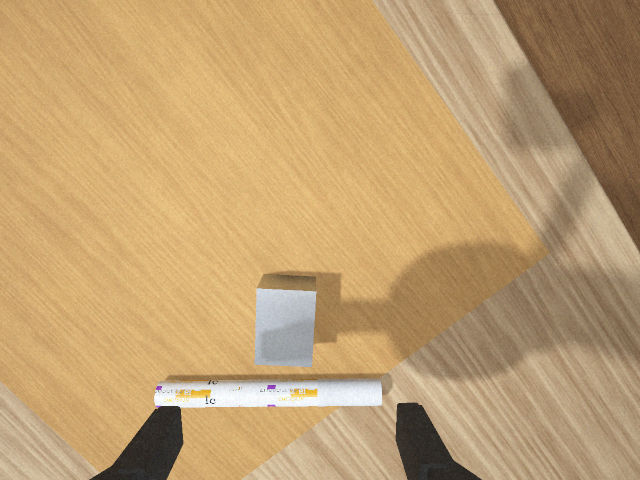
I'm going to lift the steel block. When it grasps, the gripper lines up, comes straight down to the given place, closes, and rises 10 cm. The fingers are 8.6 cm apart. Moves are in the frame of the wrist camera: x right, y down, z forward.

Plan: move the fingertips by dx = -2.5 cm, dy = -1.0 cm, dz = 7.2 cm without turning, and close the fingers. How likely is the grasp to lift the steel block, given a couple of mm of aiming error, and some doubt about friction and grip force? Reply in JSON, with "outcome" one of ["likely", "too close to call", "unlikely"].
{"outcome": "likely"}

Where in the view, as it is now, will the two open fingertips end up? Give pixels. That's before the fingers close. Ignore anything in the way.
[185, 348] and [330, 346]

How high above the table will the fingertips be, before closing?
1.7 cm

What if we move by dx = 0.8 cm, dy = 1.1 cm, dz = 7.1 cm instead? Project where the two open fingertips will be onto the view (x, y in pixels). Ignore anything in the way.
[240, 384] and [386, 382]

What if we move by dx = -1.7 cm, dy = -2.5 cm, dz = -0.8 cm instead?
[129, 368] and [355, 366]

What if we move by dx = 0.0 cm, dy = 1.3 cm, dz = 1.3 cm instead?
[193, 440] and [390, 437]
